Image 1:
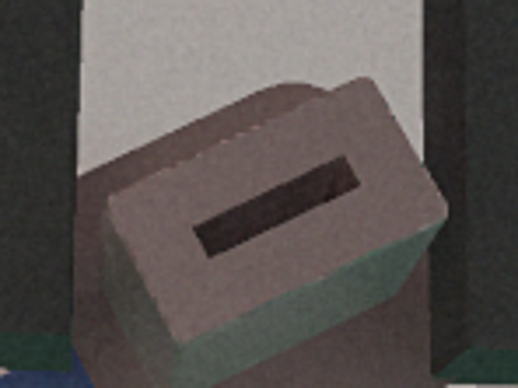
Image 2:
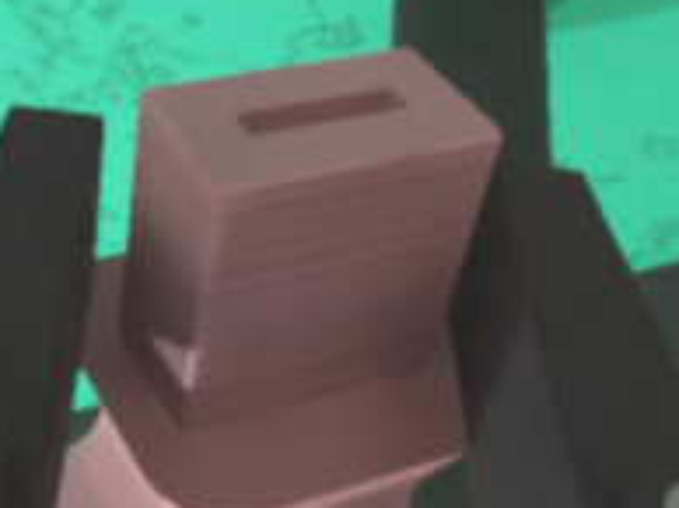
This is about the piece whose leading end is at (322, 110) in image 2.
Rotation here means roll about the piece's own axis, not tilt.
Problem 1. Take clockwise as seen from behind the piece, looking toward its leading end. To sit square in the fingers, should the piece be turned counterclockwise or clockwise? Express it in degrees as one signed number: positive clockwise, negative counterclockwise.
-28
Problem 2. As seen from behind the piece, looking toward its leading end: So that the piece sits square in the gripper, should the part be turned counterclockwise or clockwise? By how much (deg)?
counterclockwise, 28°
